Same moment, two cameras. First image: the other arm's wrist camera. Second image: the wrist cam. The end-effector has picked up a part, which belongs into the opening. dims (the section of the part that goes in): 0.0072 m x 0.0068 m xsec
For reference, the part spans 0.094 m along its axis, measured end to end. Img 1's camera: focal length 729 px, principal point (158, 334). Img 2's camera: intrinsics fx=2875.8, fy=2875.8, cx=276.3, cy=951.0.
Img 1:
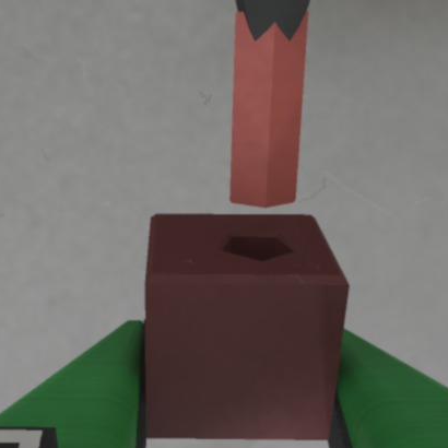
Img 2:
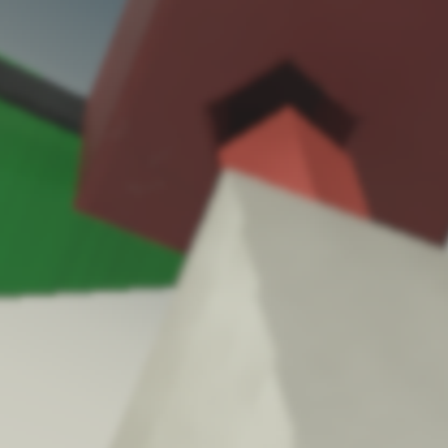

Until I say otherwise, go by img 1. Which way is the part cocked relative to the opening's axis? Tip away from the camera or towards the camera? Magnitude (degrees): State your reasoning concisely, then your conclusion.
If it were straight, the part would be seen about 72° from end-on
It's seen about 77° from end-on
Its tail end leans 77 - 72 = 5° away from the camera, so its tip points towards the camera
Final answer: 5° towards

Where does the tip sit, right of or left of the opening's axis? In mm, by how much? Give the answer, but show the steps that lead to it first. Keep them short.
Tip at (261, 200), opening at (257, 244)
Gap along the axis ≈ 5.2 mm
Pushed straight in, it lands at (258, 244)
Its miss has a component of 1.0 px right
Scale that way ≈ 8.91 px/mm
Offset = 1.0 / 8.91 = 0.1 mm
Final answer: 0.1 mm right

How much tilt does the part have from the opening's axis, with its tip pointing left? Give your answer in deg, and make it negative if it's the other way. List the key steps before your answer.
Tip at (261, 200)
10 mm back along its center line: (265, 105)
If it were straight, that would be at (267, 106)
The difference has a component of 1.9 px left
At about 9.71 px/mm, that's 1.9 / 9.71 = 0.2 mm
Its tail end leans asin(0.2 / 10) = 1° that way, so its tip points right
Final answer: -1
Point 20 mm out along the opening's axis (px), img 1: (270, 57)
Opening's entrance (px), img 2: (281, 140)
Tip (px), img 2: (281, 173)
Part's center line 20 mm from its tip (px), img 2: (322, 322)
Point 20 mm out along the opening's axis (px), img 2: (287, 271)
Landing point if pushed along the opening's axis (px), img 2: (280, 141)
